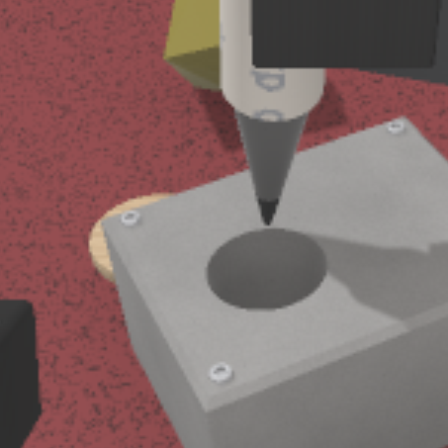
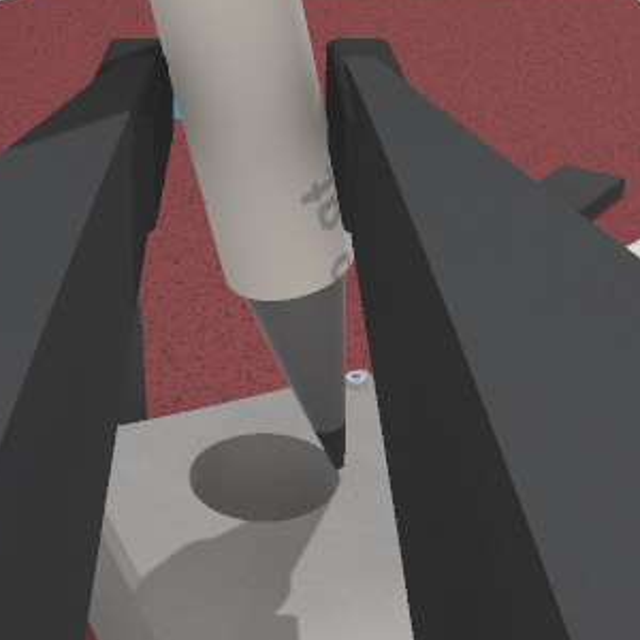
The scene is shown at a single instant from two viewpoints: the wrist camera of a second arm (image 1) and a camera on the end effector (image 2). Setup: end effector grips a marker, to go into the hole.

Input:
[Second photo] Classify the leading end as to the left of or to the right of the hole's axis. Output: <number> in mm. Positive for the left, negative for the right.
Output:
-12

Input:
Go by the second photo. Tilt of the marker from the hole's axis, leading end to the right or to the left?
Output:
Right

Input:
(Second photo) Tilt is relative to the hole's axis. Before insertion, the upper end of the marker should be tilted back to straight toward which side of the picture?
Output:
Right

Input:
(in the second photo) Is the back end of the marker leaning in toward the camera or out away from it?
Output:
toward

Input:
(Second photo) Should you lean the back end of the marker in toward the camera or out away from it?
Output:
away
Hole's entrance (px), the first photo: (266, 268)
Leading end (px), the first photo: (267, 221)
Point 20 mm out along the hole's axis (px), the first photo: (256, 191)
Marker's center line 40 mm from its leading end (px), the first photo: (272, 89)
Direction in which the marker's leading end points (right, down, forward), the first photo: [-0.06, 0.58, 0.81]
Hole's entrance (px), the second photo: (264, 475)
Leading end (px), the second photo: (339, 465)
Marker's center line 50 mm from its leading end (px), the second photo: (277, 213)
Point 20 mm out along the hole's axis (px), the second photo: (264, 375)
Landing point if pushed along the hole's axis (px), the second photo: (338, 474)
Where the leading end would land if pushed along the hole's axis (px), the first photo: (268, 228)

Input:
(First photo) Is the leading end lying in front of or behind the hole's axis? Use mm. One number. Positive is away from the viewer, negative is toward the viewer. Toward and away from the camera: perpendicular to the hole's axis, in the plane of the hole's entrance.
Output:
12

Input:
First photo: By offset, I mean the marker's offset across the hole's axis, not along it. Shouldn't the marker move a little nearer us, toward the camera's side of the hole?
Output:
Yes
